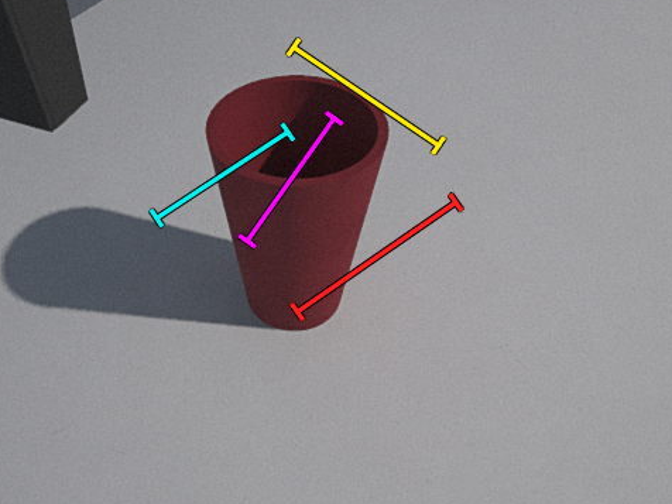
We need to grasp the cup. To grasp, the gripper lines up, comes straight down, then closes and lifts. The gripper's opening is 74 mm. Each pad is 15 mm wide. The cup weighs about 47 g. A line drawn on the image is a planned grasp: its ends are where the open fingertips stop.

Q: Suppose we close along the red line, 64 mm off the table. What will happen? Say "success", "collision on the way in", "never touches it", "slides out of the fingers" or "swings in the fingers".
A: never touches it
